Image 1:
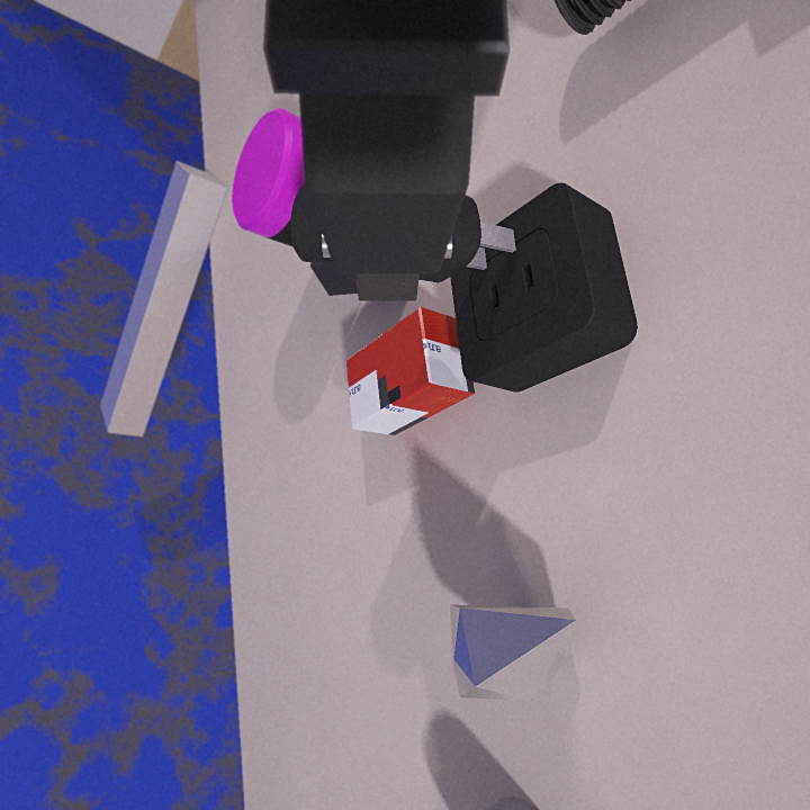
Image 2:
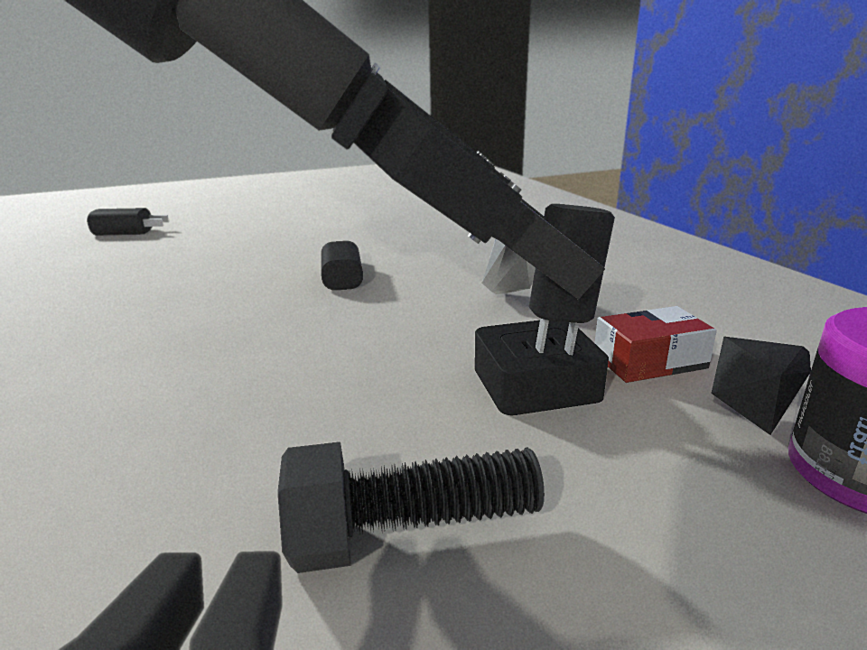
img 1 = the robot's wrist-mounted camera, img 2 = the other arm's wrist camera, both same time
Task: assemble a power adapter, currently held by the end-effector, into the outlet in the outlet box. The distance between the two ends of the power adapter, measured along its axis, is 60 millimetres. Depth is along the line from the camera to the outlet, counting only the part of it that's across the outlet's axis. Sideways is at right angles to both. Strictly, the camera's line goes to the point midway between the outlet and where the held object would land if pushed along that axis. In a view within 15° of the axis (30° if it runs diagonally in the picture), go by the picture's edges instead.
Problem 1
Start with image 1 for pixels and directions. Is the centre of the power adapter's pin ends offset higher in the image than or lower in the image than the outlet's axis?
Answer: Higher

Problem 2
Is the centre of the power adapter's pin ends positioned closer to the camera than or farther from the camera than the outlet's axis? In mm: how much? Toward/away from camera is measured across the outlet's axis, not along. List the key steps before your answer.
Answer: Image 1: tip at (499, 250), outlet at (510, 286)
Image 2: tip at (553, 352), outlet at (540, 342)
Let g be the gap along the axis, d the offset away from image 1's camera, and s the offset downward in image 1
s ≈ -7.8 mm
In image 1 it looks 7.1 mm out along the axis: 0.71 g + 0.7 d + 0.02 s = 7.1
In image 2 it looks -3.5 mm out along the axis: 0.89 g - 0.16 d + 0.42 s = -3.5
Solving: g = 1.4 mm, d = 9.0 mm
Final answer: Farther, 9.0 mm

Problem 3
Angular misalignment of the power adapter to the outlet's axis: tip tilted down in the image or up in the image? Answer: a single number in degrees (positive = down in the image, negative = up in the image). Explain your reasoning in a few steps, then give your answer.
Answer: Tip at (499, 250)
50 mm back along its center line: (345, 218)
If it were straight, that would be at (359, 186)
The difference has a component of 34.9 px down in the image
At about 4.25 px/mm, that's 34.9 / 4.25 = 8.2 mm
Its rear end leans asin(8.2 / 50) = 9° that way, so its tip points up in the image
Final answer: -9

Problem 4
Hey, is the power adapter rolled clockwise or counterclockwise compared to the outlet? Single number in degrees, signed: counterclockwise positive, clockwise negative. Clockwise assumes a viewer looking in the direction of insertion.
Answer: -7

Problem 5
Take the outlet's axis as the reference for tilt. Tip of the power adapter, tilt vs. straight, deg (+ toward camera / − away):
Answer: 3°

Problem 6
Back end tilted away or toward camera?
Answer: away
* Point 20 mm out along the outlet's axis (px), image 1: (460, 265)
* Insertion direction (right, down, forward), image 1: [0.77, 0.15, 0.62]
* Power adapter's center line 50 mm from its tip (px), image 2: (576, 232)
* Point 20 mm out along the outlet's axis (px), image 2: (543, 300)
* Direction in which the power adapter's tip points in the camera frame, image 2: [-0.11, 0.94, 0.32]
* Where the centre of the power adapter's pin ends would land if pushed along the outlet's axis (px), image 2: (553, 354)
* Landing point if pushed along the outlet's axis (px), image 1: (502, 251)

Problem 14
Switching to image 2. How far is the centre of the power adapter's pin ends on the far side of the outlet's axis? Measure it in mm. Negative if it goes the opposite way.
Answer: -10.4

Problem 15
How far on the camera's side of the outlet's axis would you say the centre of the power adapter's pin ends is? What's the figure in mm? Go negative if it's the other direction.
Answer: 10.4
